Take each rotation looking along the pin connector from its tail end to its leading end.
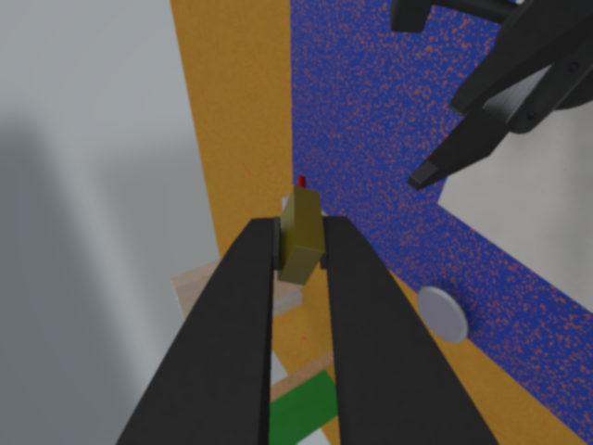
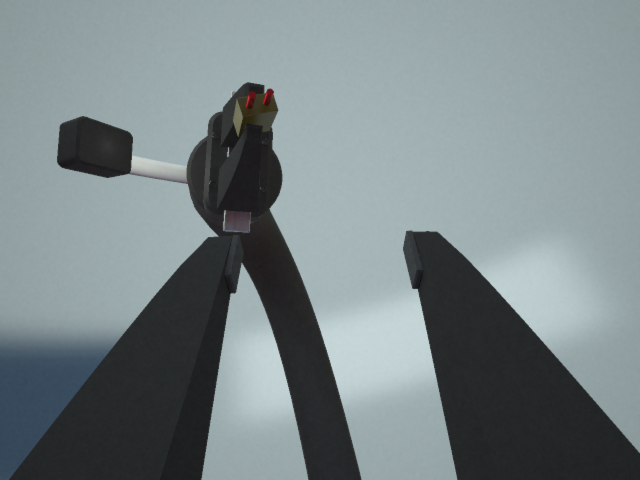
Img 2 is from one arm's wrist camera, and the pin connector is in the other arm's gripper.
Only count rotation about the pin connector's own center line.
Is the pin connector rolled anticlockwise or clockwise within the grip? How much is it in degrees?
20° clockwise

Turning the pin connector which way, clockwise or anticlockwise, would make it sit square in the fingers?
anticlockwise
